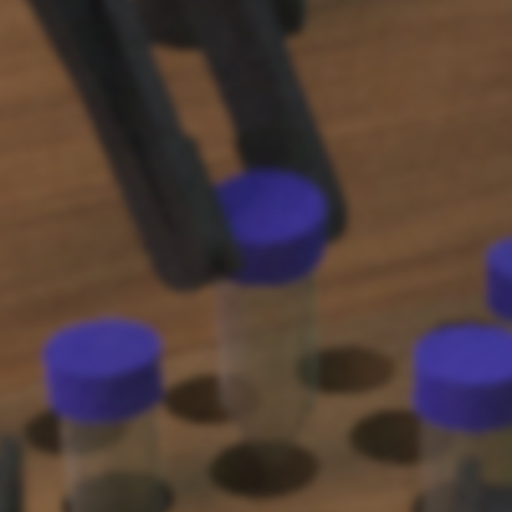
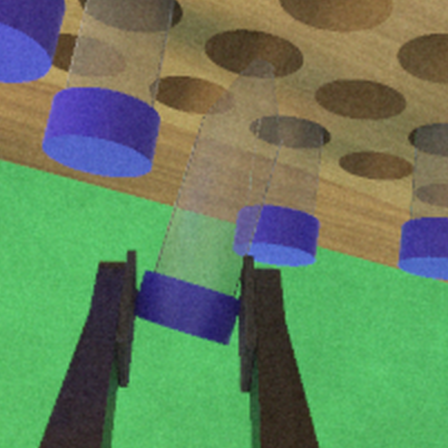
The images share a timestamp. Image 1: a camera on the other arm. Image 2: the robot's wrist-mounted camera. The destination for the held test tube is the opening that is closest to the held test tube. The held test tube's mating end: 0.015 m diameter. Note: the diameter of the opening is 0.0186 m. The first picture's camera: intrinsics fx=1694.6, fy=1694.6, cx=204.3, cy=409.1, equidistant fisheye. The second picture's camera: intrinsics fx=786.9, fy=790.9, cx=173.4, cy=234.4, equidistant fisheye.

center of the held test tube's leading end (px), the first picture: (270,456)
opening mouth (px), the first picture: (263,468)
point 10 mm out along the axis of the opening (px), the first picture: (261,416)
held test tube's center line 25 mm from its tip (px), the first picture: (267,341)
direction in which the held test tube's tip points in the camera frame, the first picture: [0.05, 0.74, 0.67]
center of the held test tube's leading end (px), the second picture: (262,63)
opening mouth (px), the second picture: (253,55)
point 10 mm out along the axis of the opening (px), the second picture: (246,103)
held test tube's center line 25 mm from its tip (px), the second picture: (223,190)
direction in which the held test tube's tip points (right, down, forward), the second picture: [0.30, -0.95, 0.09]
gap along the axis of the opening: 1 mm
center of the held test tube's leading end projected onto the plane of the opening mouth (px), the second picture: (263,56)
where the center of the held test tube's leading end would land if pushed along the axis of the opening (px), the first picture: (270,463)

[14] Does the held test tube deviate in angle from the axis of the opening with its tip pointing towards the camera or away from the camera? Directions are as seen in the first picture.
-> away

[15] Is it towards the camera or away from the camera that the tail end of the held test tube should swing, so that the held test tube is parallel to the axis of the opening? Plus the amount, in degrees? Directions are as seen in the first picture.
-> 11.7 degrees away

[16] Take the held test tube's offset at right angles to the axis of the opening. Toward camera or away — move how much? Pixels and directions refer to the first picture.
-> 1 mm toward the camera.

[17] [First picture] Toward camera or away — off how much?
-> 1 mm away from the camera.

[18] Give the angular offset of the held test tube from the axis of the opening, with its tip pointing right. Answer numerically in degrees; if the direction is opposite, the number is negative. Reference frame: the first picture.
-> -0.4

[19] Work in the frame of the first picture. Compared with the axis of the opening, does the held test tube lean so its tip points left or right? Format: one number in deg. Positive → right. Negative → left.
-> -0.4

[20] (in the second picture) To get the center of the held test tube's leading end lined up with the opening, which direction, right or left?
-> left
